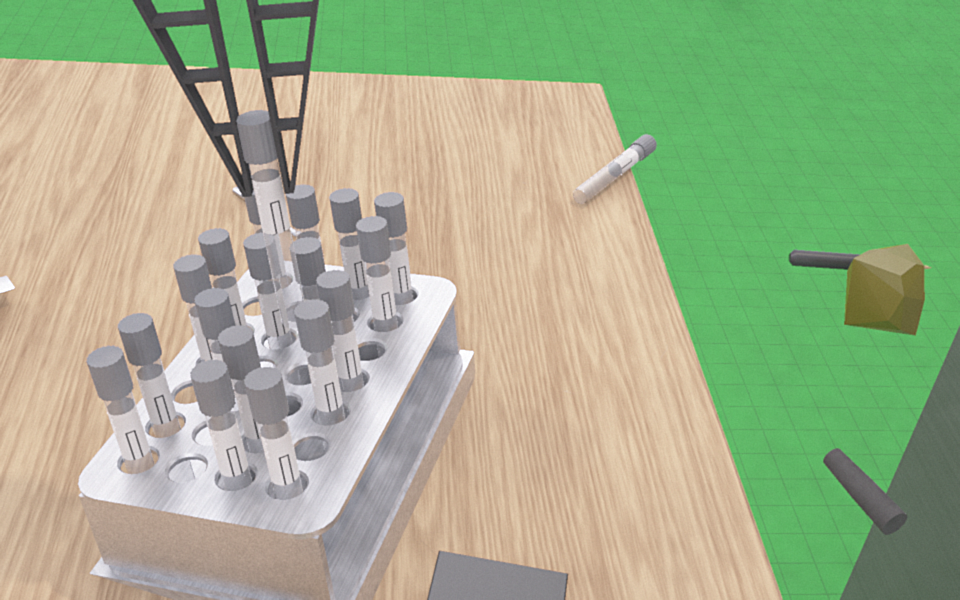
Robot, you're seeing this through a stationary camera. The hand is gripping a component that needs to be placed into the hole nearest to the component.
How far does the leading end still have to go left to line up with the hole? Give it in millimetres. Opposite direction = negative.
1
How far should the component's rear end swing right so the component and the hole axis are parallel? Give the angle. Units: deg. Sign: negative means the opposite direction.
0
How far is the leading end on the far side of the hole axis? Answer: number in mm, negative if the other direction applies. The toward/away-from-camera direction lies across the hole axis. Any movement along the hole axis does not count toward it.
-2
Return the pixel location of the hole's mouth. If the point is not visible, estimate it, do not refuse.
[303, 373]
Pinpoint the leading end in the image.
[295, 321]
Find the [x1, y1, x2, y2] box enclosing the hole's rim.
[286, 362, 321, 384]
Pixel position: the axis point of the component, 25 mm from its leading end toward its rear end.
[283, 263]
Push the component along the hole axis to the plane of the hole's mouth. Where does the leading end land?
[305, 375]
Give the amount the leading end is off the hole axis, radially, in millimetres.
2 mm
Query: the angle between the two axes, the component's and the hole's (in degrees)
0°
